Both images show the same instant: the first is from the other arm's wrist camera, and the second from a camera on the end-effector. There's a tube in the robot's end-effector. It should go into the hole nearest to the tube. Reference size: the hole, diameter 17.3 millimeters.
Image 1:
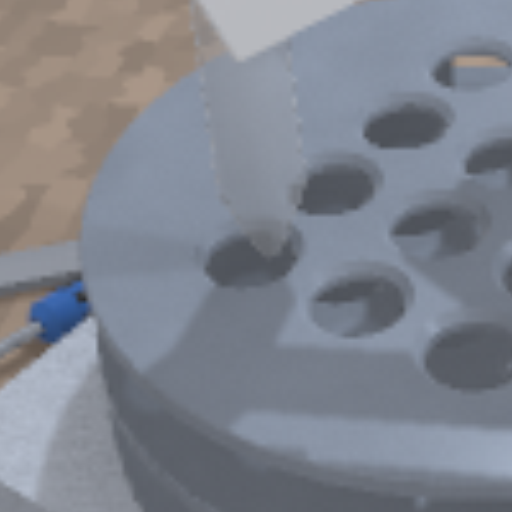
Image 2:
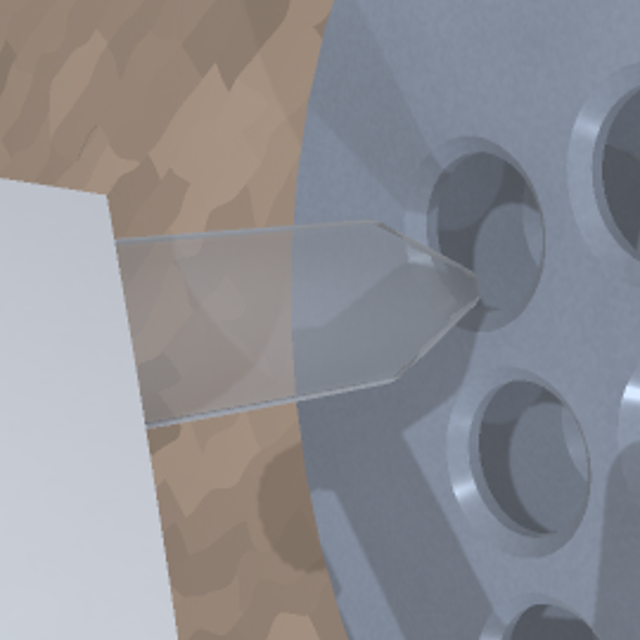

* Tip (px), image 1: [270, 251]
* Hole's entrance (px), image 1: [249, 251]
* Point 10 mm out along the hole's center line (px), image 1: [242, 207]
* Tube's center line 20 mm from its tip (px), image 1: [257, 158]
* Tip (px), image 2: [466, 288]
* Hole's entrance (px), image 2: [471, 234]
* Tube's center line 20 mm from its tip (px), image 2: [326, 308]
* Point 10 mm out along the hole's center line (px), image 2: [405, 244]
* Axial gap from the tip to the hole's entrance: 2 mm
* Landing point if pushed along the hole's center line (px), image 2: [481, 285]
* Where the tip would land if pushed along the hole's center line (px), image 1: [271, 261]
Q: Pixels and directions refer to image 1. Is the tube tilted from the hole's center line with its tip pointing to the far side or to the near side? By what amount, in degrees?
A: 3° to the near side
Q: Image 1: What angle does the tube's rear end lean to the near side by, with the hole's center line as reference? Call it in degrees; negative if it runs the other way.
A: -3
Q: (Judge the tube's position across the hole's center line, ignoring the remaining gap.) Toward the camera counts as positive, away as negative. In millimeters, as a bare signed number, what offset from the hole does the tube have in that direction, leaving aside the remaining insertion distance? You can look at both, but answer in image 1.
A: 4
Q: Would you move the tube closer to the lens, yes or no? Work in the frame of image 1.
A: No
